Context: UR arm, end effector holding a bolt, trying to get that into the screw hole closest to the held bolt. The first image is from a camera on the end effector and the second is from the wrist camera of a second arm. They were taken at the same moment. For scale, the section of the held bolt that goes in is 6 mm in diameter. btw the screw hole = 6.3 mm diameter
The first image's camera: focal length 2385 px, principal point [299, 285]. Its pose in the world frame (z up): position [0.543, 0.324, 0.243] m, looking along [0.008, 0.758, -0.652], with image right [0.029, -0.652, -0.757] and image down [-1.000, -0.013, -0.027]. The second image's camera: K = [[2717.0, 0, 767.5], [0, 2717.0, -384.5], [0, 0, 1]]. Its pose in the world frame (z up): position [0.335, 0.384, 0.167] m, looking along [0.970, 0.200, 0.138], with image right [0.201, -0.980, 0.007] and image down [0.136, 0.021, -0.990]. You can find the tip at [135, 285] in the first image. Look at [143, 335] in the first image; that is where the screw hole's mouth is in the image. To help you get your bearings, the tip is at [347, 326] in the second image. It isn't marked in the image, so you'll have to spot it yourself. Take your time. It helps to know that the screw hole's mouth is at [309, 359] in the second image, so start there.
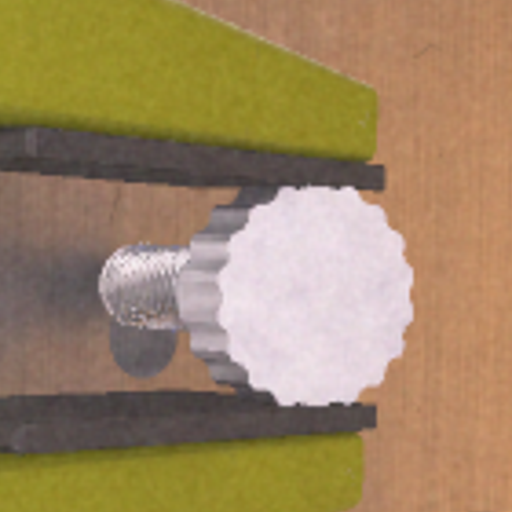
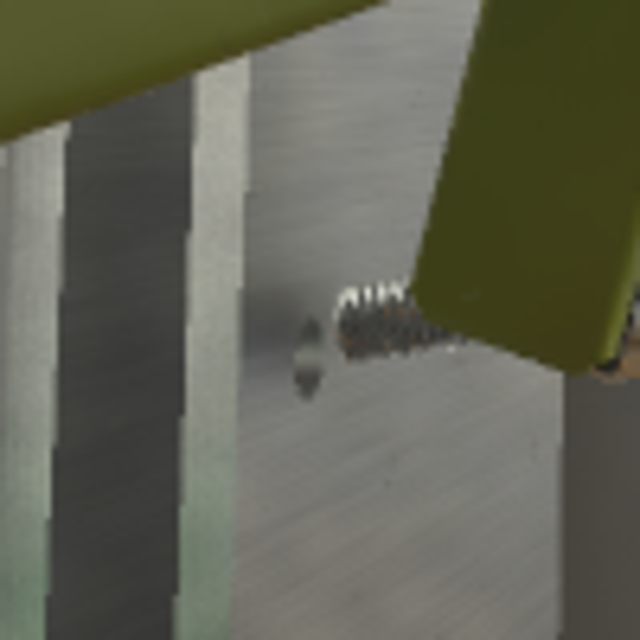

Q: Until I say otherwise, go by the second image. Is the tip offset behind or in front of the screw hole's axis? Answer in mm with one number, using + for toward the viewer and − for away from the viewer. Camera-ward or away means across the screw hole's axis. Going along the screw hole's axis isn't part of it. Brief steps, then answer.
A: The second image: tip at [347, 326], screw hole at [309, 359]
The first image: tip at [135, 285], screw hole at [143, 335]
Let g be the gap along the axis, d the offset away from the second image's camera, and s the offset downward in the second image
s ≈ -2.6 mm
In the second image it looks 2.8 mm out along the axis: 0.94 g + 0.35 d = 2.8
In the first image it looks -3.6 mm across the axis (down is positive): -0.99 d + 0.11 s = -3.6
Solving: g = 1.7 mm, d = 3.3 mm
=> -3.3
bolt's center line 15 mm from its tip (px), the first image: [236, 291]
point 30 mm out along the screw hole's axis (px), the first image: [430, 349]
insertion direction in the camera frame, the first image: [-0.65, -0.01, 0.76]
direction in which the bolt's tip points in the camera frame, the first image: [-0.51, -0.03, 0.86]
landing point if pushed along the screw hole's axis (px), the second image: [327, 325]
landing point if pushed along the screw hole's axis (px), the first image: [120, 284]

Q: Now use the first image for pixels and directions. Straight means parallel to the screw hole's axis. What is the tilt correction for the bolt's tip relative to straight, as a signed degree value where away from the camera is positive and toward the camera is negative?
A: -10°

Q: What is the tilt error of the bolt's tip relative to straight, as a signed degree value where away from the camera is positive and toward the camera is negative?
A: +10°
